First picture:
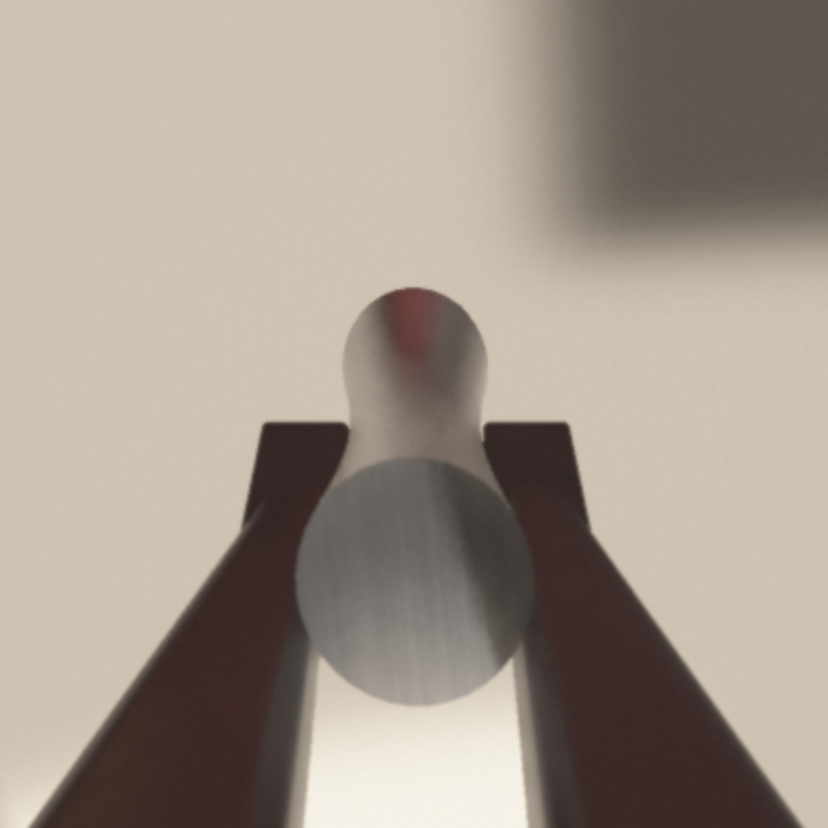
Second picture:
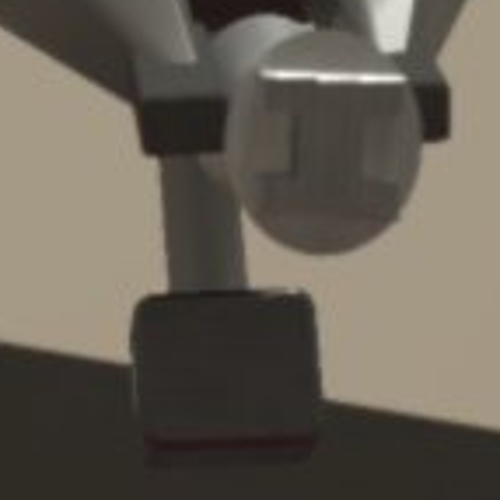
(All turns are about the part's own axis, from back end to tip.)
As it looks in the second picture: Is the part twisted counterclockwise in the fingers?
no

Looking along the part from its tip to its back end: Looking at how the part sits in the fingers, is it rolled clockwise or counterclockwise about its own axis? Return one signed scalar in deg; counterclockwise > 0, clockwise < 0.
-5.4

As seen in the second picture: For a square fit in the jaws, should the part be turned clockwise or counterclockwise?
counterclockwise

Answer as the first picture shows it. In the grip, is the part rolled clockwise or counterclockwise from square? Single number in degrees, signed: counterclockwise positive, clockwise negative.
5.4
